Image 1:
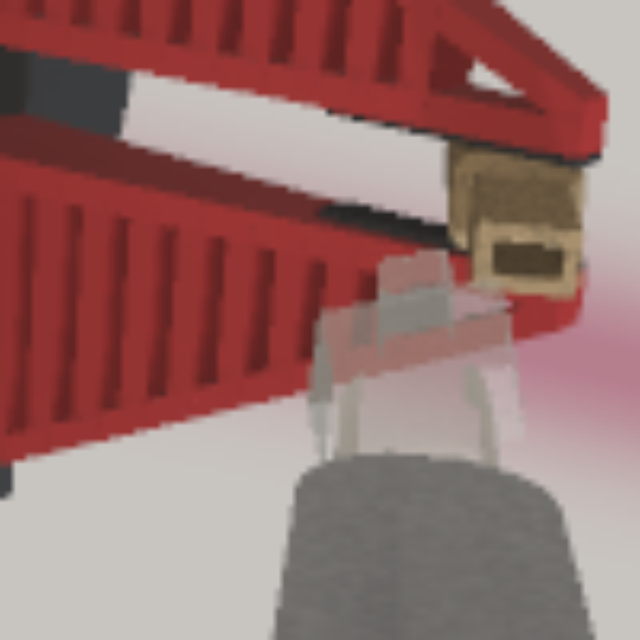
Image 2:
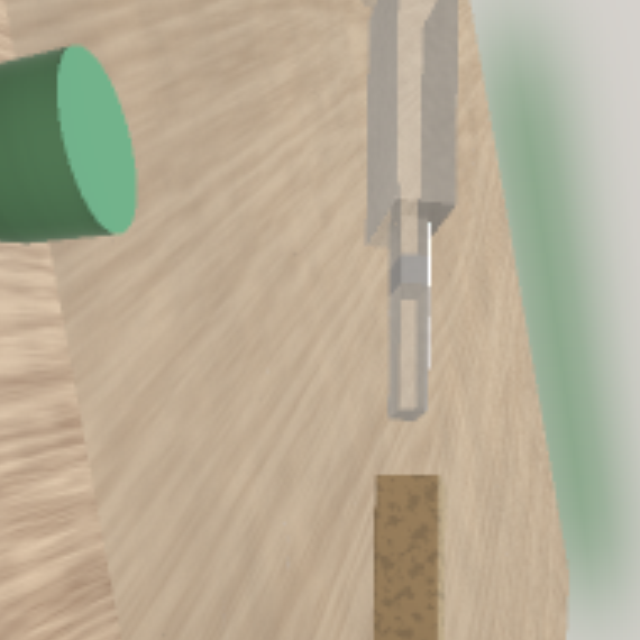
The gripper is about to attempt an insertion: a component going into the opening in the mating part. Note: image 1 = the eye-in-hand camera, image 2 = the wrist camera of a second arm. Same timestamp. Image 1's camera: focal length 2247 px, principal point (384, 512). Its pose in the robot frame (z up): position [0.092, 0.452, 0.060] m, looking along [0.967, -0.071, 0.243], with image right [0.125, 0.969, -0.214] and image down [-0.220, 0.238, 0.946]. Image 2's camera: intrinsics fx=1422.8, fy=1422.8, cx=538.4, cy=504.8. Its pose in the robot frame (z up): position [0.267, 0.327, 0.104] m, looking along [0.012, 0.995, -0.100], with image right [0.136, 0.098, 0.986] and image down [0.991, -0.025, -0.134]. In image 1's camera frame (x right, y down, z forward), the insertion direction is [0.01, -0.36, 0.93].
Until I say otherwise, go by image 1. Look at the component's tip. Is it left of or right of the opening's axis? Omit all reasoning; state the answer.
left
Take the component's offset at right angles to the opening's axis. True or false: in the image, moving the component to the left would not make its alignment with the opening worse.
False
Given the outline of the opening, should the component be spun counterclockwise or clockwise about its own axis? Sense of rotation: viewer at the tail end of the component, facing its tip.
clockwise
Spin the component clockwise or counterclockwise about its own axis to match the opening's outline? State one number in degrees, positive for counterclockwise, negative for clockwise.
-17
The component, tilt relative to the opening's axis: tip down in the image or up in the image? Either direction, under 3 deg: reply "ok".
ok
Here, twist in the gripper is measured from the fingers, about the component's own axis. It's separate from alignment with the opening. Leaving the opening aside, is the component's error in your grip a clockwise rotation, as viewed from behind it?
No
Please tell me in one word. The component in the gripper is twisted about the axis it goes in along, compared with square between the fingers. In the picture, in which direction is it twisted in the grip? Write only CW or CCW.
CCW
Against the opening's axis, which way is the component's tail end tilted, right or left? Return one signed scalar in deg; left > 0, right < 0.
0
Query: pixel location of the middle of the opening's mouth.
(527, 260)
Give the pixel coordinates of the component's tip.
(416, 268)
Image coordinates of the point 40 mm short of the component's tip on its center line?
(417, 446)
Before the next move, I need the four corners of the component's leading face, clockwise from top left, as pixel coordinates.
(379, 260), (446, 247), (452, 276), (385, 289)
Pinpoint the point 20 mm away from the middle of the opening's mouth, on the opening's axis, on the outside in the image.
(541, 335)
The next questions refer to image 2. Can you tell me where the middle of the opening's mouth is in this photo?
(411, 480)
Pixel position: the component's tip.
(407, 414)
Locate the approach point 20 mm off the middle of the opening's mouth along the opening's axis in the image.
(413, 251)
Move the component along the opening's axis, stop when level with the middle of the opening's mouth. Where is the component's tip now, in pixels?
(407, 466)
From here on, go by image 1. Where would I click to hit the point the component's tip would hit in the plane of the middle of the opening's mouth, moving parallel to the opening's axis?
(415, 254)
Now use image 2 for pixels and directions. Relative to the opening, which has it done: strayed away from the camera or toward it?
toward
